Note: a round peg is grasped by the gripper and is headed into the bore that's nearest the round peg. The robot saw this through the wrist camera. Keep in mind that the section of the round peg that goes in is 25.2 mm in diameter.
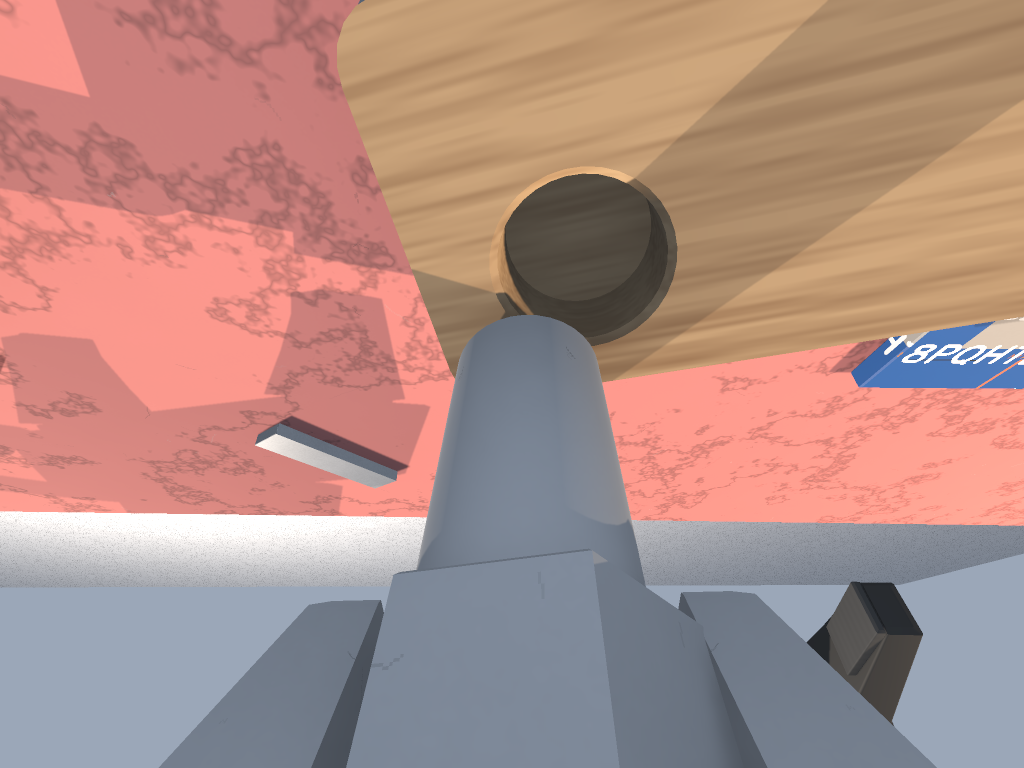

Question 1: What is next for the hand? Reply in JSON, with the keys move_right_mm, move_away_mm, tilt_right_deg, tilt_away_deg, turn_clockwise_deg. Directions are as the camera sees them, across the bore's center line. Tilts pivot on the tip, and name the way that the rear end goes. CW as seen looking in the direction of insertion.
{"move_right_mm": 9.0, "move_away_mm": -19.2, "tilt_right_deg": -3, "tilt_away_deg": -3, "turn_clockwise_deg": 0}
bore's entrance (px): (581, 267)
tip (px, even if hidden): (527, 370)
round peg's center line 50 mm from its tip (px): (529, 672)
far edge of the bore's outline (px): (578, 341)
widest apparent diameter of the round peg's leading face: 116 px
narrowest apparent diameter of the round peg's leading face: 94 px
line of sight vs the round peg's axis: 35.8°
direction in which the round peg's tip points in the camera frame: [0.02, -0.61, 0.79]
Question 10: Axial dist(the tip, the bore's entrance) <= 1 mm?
yes
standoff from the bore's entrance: 0.8 mm
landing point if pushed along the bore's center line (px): (528, 367)
